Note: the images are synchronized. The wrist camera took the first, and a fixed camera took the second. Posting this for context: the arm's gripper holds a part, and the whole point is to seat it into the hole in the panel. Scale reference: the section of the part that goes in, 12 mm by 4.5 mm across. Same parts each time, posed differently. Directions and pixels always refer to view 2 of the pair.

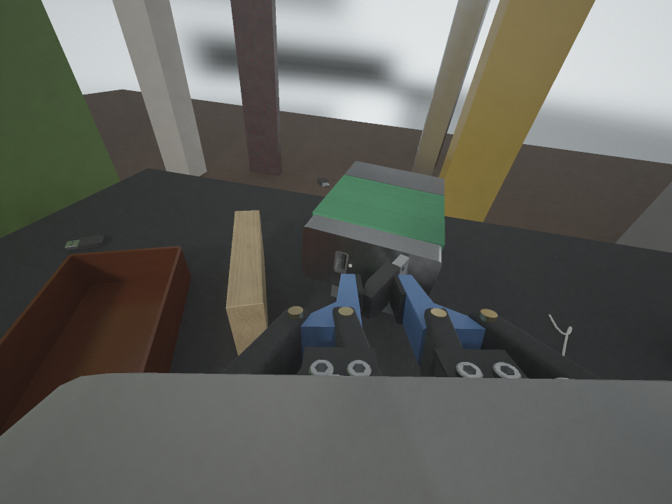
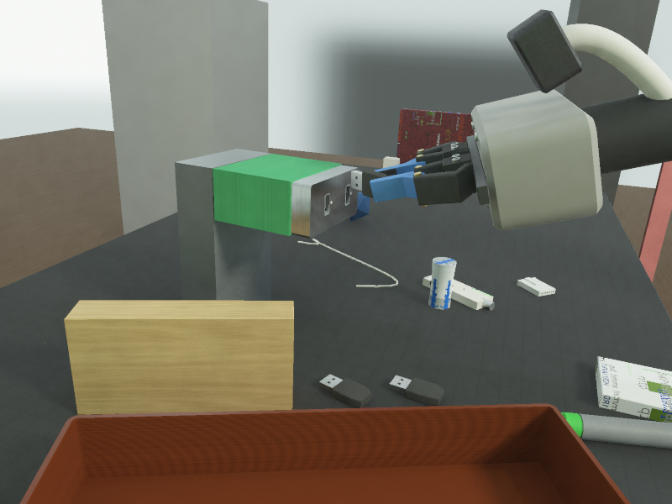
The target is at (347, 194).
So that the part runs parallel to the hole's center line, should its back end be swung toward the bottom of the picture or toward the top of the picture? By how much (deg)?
5 degrees up

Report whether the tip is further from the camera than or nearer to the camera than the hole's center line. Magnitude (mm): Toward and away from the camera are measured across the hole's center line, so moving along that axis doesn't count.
2.7 mm nearer

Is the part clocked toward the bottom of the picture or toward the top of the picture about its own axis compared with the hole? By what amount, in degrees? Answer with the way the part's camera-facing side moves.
6 degrees down

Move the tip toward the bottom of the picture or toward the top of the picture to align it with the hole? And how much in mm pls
11.6 mm down

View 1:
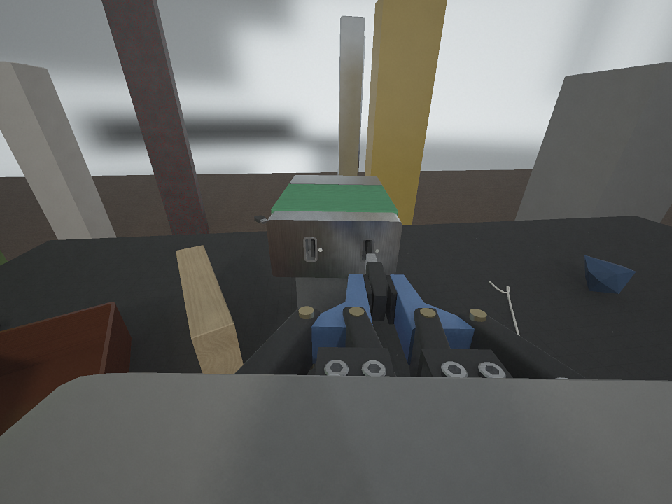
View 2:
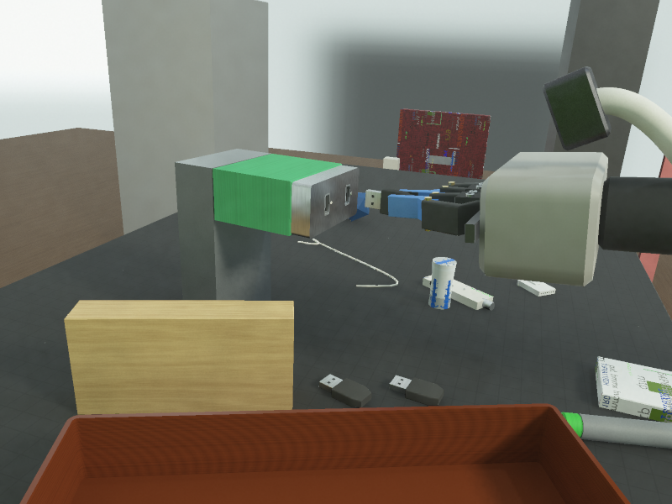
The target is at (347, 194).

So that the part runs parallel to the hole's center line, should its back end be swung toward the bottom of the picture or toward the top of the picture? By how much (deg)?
0 degrees

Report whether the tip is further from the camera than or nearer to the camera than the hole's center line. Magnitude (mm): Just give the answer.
0.0 mm

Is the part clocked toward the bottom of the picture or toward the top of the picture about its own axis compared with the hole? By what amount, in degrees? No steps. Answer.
0 degrees

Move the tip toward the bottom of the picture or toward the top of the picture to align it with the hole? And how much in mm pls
0.0 mm

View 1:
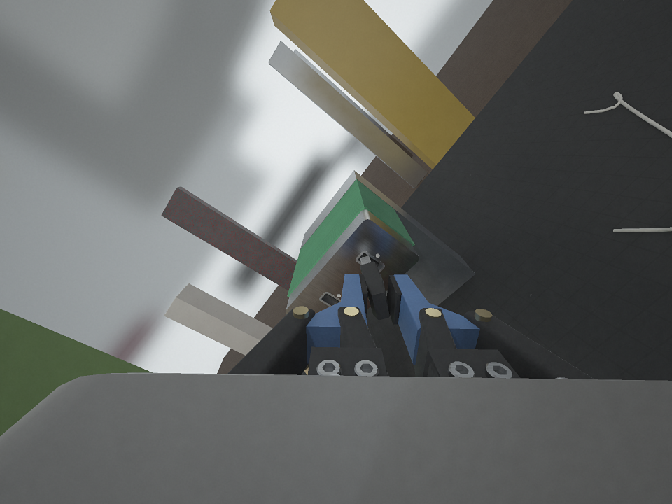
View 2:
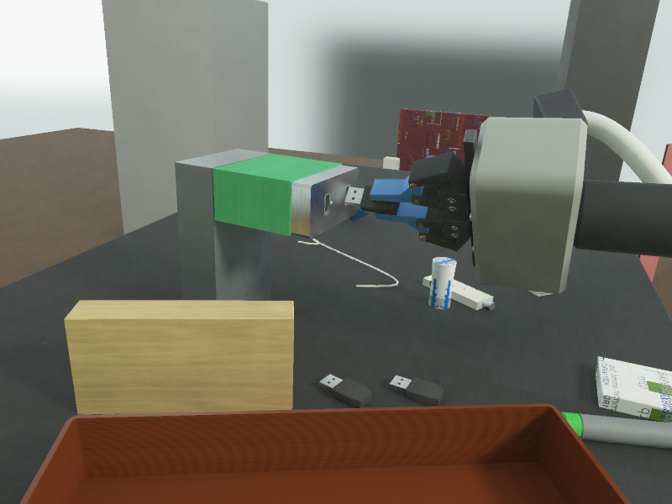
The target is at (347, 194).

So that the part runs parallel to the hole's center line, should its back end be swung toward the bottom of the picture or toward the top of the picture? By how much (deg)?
1 degree down

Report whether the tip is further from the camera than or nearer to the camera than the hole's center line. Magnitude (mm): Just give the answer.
2.5 mm nearer

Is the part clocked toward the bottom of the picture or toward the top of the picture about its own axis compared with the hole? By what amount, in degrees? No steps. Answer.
38 degrees up

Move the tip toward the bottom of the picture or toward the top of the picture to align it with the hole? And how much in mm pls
0.4 mm up

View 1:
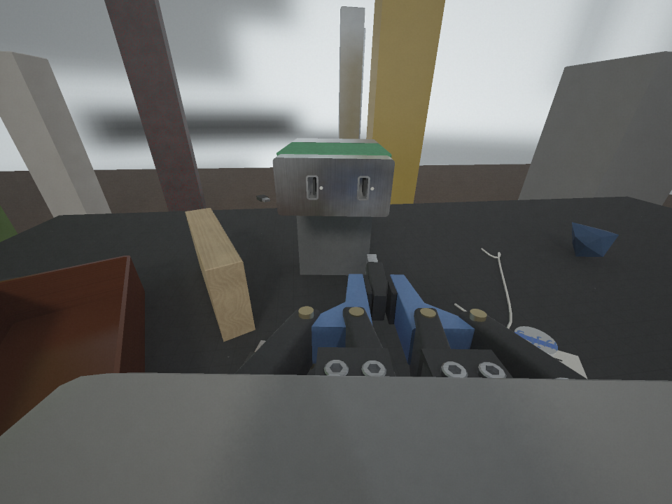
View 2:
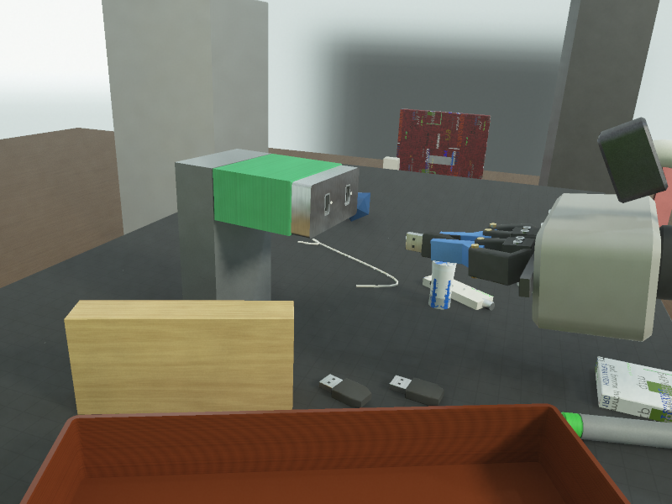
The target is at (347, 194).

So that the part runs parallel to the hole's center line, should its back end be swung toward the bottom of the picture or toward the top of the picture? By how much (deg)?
1 degree down

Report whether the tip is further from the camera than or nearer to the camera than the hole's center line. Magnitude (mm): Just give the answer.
9.0 mm further

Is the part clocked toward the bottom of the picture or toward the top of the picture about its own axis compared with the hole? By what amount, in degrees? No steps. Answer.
0 degrees

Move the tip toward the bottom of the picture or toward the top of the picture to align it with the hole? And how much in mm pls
24.0 mm up

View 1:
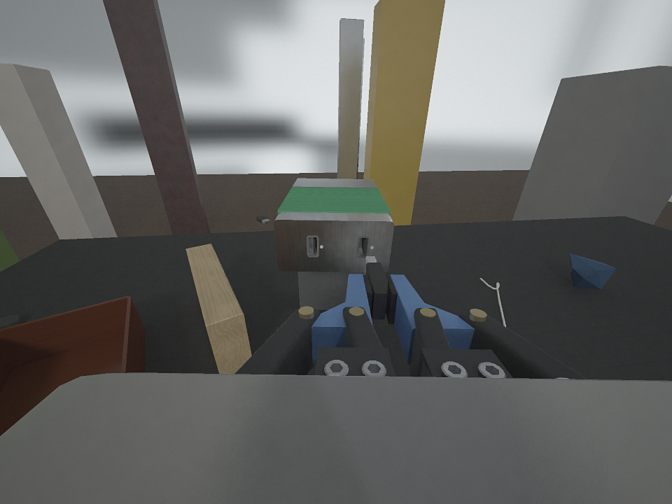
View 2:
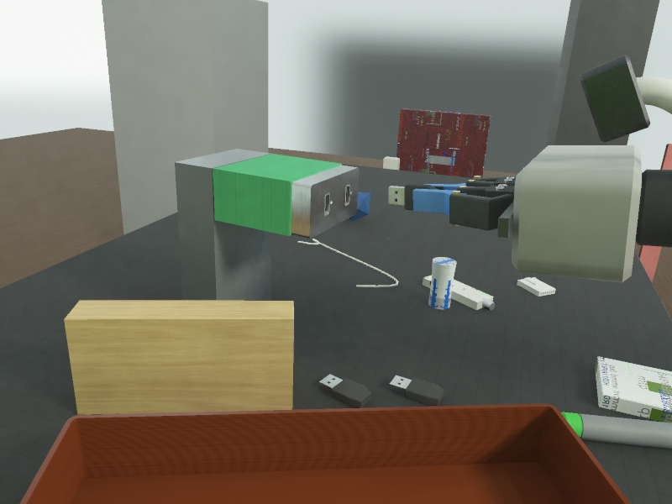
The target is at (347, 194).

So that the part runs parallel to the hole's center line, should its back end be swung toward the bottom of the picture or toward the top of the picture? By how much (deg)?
4 degrees down

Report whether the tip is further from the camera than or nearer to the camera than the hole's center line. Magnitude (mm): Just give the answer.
1.1 mm nearer

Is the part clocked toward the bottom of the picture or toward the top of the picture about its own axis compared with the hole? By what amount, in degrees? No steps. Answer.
0 degrees

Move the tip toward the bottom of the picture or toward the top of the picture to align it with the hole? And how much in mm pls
4.8 mm down
